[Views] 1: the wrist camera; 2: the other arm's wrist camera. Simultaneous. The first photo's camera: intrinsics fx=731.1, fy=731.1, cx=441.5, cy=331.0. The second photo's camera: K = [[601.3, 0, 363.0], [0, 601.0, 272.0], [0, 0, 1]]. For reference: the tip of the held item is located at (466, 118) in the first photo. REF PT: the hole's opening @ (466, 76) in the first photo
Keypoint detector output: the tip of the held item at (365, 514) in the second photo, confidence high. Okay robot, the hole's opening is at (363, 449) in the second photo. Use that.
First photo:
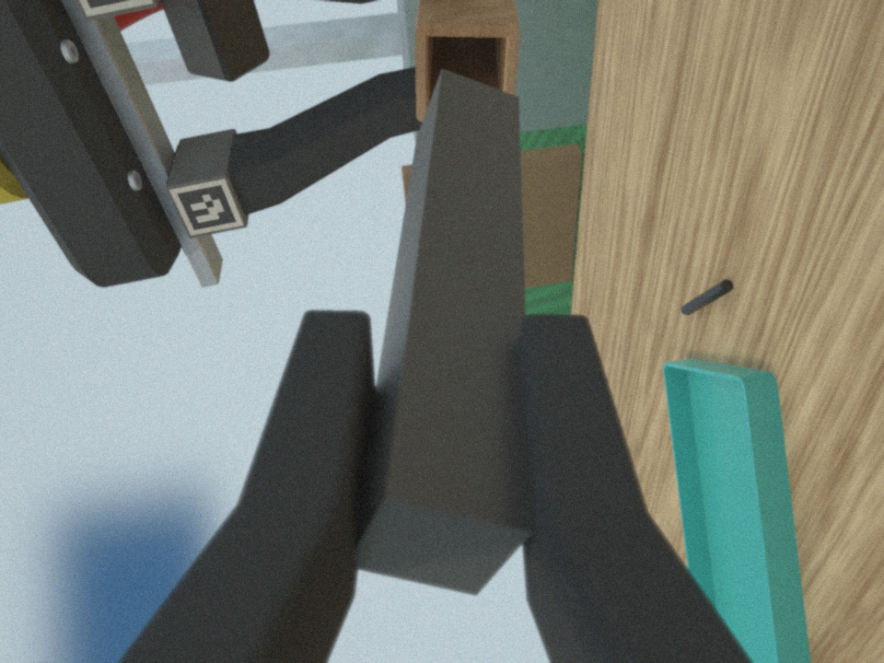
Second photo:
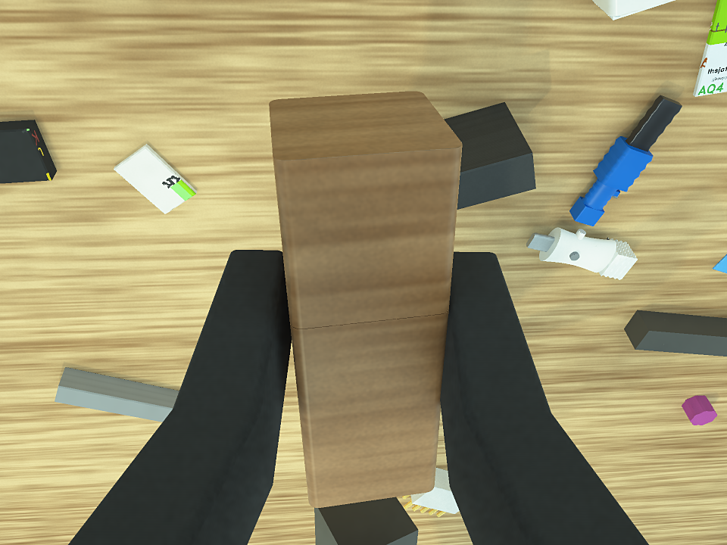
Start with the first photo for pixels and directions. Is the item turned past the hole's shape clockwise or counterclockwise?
clockwise
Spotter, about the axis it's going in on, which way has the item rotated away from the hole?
Clockwise
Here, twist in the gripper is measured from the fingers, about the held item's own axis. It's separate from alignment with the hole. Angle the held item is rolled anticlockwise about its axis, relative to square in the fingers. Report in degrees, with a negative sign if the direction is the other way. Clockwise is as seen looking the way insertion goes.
-19
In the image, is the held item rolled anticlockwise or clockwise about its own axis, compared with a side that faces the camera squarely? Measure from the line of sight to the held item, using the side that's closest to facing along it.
Clockwise
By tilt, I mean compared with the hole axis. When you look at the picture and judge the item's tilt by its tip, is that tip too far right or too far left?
The tip is too far right.
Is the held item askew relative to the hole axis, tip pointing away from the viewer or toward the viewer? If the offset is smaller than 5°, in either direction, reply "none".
none
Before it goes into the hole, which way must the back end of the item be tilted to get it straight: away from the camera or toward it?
The back end must be tilted 2° toward the camera.
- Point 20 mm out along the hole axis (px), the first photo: (466, 117)
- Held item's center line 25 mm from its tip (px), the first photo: (461, 187)
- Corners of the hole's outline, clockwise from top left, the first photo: (428, 37), (506, 38), (501, 112), (428, 111)
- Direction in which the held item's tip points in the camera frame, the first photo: [0.06, -0.70, 0.71]
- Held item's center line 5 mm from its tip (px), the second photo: (364, 530)
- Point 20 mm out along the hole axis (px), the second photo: (365, 513)
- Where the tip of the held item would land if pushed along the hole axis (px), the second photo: (363, 449)
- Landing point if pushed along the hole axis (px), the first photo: (465, 76)
